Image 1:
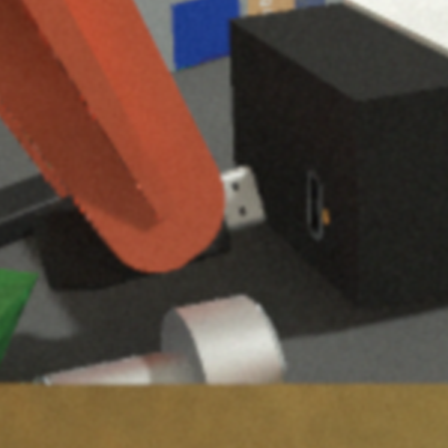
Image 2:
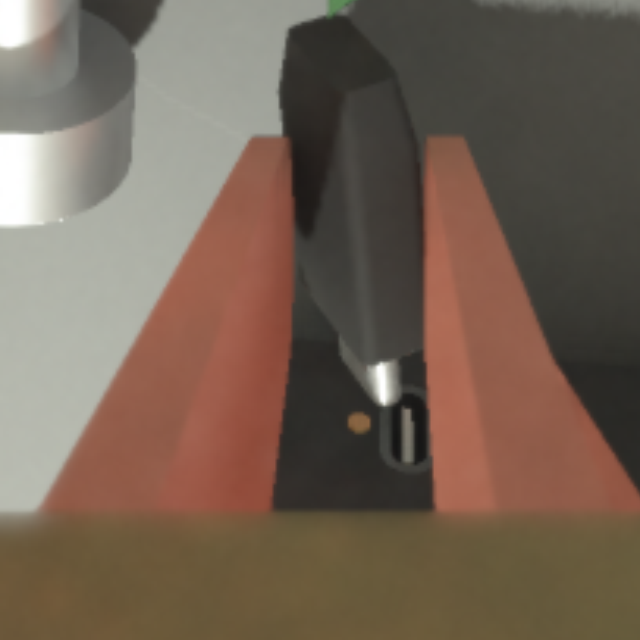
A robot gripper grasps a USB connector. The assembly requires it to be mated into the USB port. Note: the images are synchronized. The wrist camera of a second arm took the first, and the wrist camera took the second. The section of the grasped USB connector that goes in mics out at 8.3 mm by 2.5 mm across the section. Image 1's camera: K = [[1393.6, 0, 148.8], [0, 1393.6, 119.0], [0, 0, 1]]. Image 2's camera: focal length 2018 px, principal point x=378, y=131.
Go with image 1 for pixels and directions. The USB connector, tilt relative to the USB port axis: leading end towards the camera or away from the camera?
Away
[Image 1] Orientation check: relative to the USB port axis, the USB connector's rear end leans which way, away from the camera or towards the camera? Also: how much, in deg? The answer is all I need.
8.9° towards
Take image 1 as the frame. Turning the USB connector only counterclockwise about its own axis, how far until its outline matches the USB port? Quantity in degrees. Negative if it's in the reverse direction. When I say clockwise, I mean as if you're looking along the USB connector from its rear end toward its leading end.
-26.5
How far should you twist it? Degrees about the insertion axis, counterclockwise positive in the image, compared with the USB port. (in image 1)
-26.5
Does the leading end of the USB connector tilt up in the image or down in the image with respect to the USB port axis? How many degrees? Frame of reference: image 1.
4.6° up
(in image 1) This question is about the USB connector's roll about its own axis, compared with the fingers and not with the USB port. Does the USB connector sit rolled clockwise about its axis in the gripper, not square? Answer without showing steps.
No
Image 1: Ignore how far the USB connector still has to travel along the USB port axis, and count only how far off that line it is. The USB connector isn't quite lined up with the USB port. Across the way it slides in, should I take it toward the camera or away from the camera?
away
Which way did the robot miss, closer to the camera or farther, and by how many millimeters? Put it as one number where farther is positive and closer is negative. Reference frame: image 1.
-6.4 mm
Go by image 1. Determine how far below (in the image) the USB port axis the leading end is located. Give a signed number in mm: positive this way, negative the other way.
-3.1
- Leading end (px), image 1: x=254, y=194
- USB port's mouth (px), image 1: x=314, y=205
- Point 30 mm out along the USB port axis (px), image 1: x=120, y=241
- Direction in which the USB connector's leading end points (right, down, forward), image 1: [0.88, -0.21, 0.43]
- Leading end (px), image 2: x=370, y=375
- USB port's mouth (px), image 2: x=408, y=428
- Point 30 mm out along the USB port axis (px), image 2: x=452, y=161
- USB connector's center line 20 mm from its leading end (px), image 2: x=353, y=185
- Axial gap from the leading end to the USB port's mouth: 11.2 mm
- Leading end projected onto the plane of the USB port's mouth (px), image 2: x=357, y=469
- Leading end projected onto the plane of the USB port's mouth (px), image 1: x=327, y=181
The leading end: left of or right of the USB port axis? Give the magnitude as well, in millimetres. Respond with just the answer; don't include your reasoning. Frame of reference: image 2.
3.9 mm left
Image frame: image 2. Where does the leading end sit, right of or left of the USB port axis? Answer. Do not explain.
Left
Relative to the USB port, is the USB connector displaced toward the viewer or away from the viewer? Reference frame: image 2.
Toward the viewer
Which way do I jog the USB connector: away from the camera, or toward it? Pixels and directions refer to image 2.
away
